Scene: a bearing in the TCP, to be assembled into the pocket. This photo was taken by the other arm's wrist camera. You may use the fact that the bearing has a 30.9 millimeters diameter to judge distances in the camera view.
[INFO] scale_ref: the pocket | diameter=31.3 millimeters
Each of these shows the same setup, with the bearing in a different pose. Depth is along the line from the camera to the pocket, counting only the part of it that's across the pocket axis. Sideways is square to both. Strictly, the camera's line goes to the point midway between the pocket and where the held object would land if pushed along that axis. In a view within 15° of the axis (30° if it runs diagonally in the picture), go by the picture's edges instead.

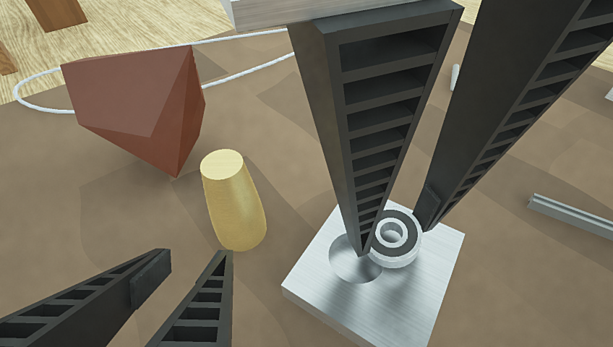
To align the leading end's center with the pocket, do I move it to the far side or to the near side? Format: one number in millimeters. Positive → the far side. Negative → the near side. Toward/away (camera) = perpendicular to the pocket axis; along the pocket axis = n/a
-12.8
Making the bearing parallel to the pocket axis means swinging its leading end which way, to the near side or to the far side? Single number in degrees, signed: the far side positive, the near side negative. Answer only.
-13
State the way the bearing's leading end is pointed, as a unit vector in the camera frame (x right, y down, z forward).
[0.20, 0.53, 0.82]

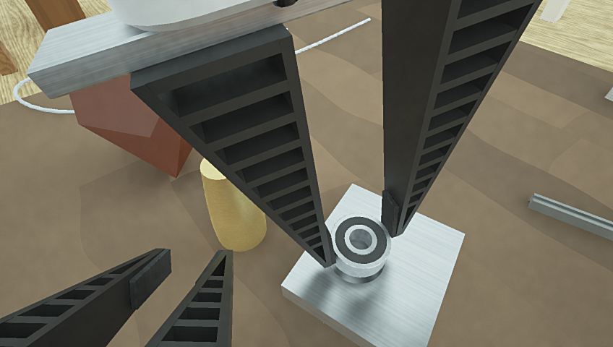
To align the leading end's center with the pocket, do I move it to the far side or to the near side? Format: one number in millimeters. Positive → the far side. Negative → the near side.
-0.1
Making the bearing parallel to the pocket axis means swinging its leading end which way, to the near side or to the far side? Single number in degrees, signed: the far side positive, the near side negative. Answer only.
-3
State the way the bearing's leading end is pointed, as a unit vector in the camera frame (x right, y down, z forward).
[0.00, 0.62, 0.78]

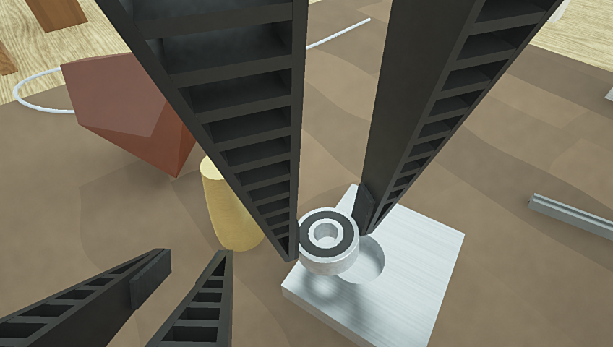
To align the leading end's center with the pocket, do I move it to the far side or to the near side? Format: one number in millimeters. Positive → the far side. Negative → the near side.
9.4
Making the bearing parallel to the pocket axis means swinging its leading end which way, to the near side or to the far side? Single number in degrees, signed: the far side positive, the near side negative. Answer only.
3
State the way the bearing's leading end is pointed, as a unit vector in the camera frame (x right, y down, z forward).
[0.11, 0.71, 0.69]

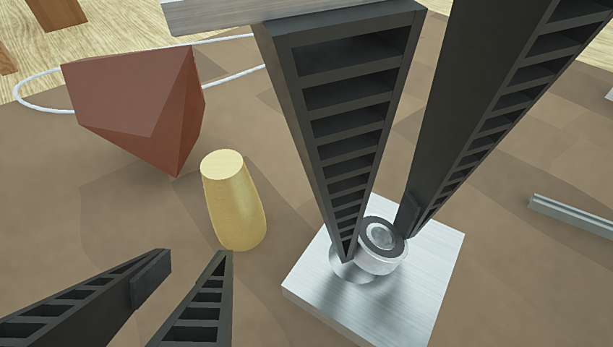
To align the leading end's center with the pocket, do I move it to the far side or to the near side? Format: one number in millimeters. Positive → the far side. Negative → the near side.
-2.4
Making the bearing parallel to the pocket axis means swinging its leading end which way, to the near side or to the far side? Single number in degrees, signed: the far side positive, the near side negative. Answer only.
13
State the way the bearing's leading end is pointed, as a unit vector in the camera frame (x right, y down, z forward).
[-0.32, 0.71, 0.63]

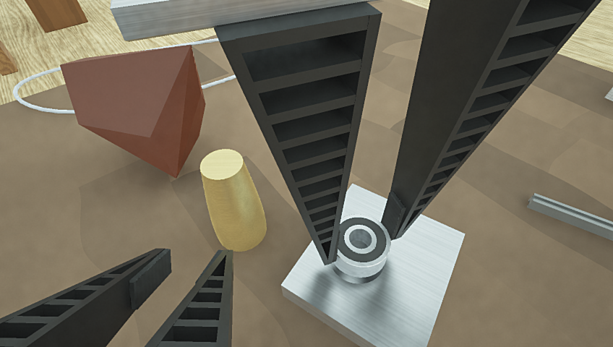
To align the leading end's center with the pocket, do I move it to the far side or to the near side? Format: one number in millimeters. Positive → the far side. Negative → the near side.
0.0
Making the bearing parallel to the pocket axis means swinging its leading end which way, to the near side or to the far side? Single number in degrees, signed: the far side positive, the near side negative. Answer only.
0
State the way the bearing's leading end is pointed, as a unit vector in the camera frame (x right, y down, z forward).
[0.02, 0.67, 0.74]

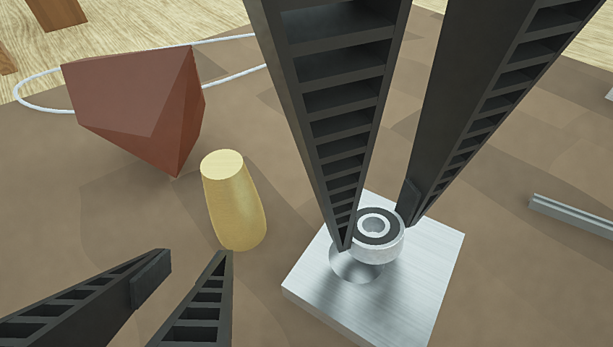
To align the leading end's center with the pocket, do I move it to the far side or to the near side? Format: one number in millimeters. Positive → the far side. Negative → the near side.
-5.3
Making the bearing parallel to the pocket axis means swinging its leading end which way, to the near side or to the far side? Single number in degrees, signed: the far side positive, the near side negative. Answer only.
8
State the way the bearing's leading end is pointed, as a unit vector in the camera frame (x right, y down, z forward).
[0.12, 0.79, 0.60]

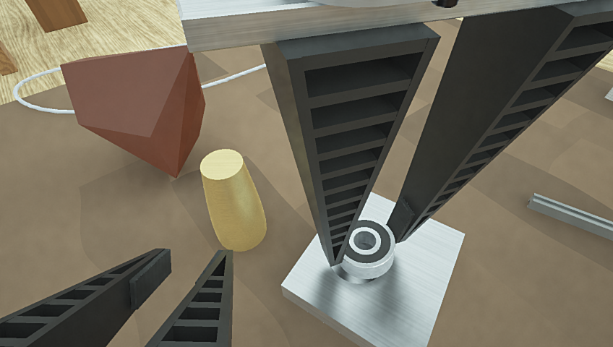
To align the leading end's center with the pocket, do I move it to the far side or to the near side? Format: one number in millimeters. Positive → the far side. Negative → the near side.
-1.4
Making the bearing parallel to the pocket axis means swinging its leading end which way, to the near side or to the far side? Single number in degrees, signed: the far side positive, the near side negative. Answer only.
1
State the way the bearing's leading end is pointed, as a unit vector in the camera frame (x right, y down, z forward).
[0.13, 0.70, 0.70]

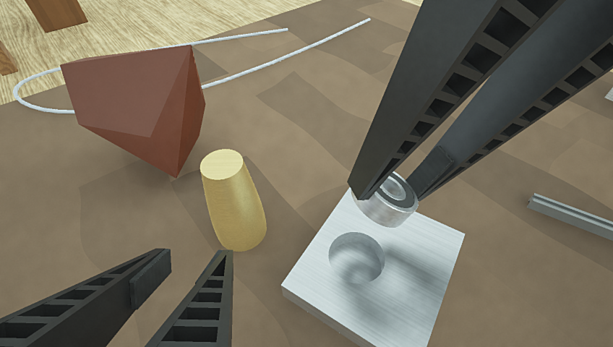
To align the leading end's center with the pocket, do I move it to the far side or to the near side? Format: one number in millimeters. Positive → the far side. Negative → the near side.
-14.0
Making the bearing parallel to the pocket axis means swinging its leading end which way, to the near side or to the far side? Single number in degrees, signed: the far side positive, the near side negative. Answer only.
16
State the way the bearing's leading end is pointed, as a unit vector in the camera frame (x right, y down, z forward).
[-0.44, 0.69, 0.58]
